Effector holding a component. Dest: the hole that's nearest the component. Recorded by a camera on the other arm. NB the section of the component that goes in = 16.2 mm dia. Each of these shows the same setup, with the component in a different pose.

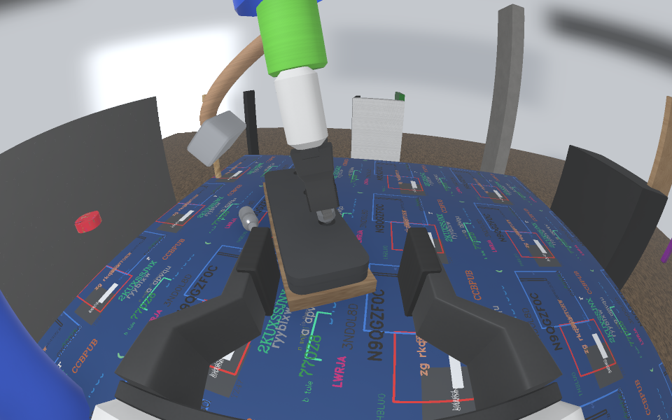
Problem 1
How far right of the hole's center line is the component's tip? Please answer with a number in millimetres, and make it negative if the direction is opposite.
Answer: 1

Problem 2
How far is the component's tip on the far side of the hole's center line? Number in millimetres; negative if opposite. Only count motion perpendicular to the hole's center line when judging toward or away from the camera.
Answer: -1

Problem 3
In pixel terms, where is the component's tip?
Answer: (328, 221)

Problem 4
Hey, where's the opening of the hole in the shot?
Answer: (326, 221)

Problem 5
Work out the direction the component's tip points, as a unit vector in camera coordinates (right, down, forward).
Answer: [0.17, 0.79, 0.59]

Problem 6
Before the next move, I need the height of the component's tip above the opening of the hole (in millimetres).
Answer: 1

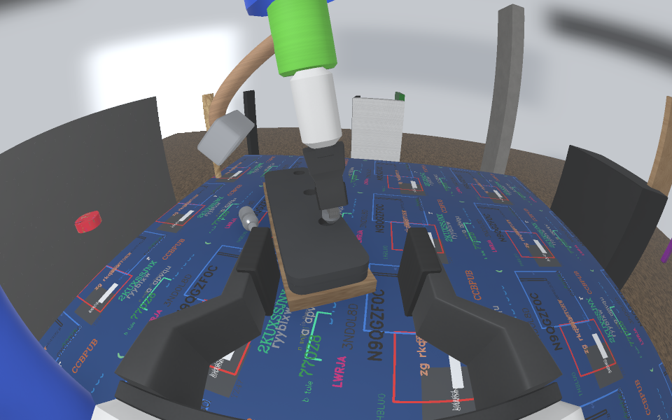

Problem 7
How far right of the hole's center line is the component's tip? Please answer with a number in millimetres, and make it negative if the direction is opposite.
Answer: 4

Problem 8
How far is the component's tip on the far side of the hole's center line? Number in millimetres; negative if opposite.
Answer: -1

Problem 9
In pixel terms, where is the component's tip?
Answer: (330, 221)

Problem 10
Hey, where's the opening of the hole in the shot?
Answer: (326, 221)

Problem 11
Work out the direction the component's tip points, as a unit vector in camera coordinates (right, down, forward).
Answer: [-0.01, 0.87, 0.50]

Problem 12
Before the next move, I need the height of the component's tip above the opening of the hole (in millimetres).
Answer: 0

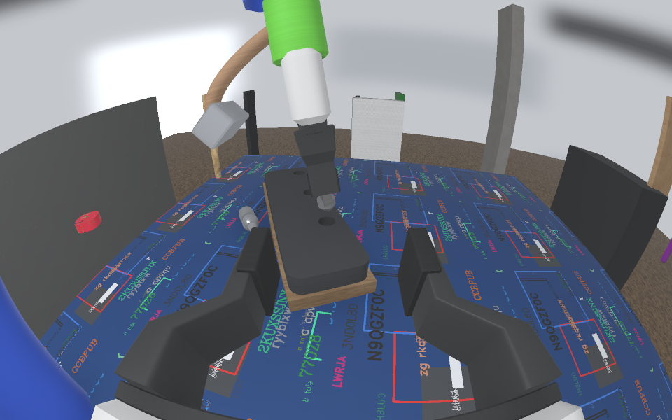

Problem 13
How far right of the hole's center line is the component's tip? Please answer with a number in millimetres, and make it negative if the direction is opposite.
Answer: 1

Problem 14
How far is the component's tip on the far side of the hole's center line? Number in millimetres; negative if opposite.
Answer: 5

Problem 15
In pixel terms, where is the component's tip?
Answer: (327, 209)

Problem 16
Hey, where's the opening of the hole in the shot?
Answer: (326, 221)

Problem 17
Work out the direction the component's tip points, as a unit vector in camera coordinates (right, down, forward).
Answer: [0.14, 0.82, 0.56]

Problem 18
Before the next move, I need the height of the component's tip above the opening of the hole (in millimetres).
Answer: 10

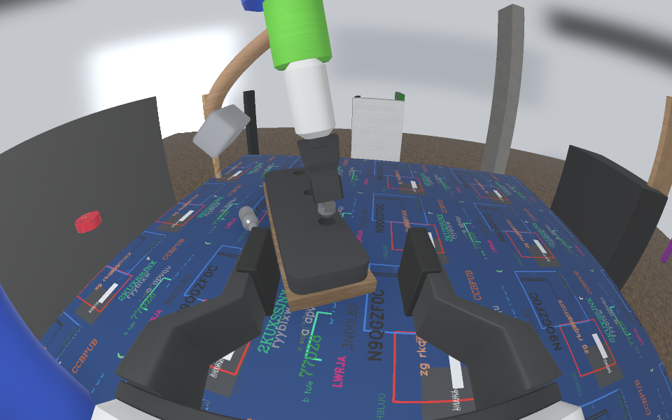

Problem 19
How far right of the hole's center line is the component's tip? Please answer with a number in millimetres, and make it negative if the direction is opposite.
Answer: 0

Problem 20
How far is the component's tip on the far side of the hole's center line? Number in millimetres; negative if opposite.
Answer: 0

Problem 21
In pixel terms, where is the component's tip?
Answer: (326, 216)

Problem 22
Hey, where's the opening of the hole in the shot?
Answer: (326, 221)

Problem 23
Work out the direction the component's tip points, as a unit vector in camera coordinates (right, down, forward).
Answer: [-0.01, 0.87, 0.50]

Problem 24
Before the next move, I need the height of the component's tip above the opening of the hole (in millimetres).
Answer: 5

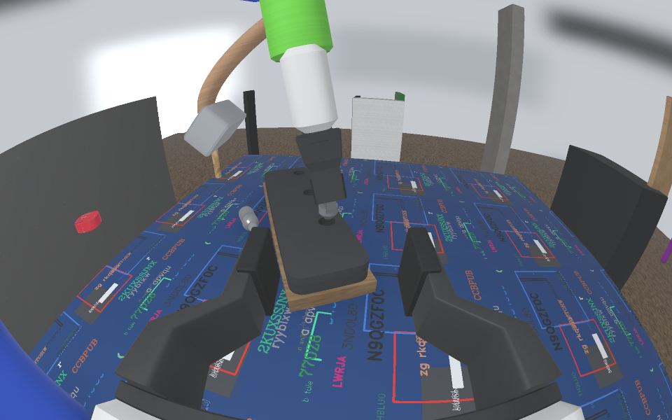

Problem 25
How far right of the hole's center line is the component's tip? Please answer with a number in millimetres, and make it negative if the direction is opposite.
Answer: 1

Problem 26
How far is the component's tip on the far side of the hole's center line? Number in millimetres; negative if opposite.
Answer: -13

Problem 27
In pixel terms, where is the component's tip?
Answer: (328, 217)

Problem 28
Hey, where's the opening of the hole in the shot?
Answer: (326, 221)

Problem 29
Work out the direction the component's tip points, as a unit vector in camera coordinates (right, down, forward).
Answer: [-0.02, 0.87, 0.50]

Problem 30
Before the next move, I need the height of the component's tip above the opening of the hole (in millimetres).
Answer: 12

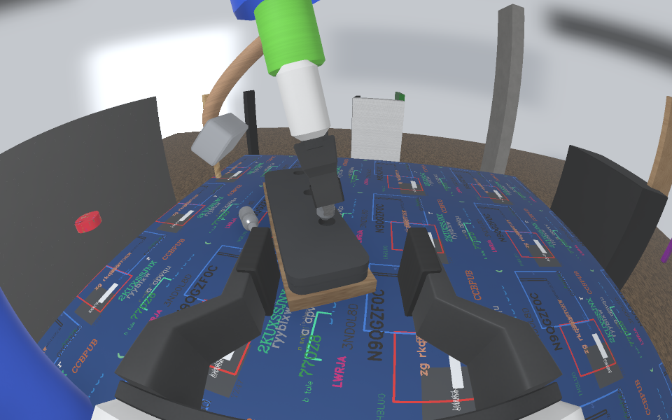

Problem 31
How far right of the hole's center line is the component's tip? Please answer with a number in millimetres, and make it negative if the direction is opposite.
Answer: -2

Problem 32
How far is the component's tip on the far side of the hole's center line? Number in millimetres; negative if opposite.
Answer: 0

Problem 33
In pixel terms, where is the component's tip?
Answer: (324, 218)

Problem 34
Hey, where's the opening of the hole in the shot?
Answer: (326, 221)

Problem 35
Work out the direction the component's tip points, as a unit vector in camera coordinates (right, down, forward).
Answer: [-0.12, 0.82, 0.56]

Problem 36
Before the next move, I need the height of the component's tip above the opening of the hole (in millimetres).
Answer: 3

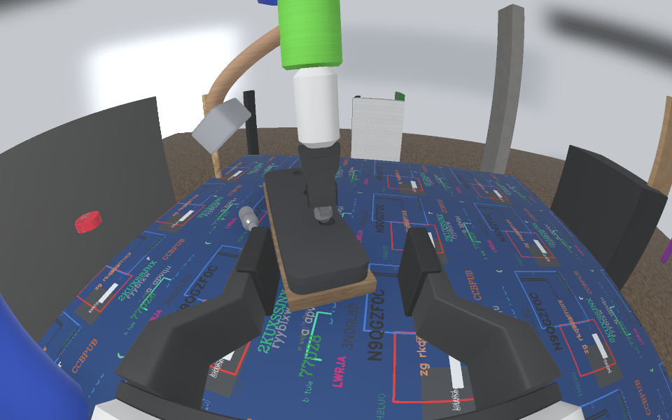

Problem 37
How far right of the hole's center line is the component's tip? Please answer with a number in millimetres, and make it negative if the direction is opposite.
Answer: -2

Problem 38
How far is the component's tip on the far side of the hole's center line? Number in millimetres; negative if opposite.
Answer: -3

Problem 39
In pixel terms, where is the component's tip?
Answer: (324, 220)

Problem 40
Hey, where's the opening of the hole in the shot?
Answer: (326, 221)

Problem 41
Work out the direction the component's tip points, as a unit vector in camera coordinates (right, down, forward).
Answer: [0.11, 0.88, 0.46]

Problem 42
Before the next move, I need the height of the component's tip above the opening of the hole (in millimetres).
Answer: 2

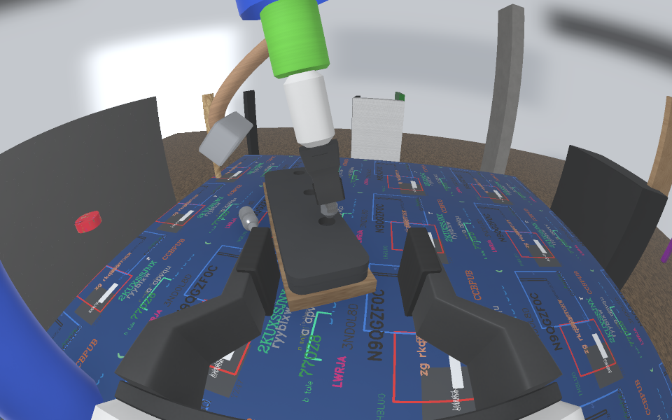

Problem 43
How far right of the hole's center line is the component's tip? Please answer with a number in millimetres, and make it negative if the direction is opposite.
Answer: 3

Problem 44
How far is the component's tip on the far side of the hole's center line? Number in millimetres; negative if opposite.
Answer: 9

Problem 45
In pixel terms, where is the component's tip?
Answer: (329, 216)

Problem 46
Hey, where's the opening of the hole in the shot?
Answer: (326, 221)

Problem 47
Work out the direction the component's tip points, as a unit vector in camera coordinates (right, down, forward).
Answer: [0.02, 0.86, 0.52]

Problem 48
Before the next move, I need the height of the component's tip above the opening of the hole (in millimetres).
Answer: 0
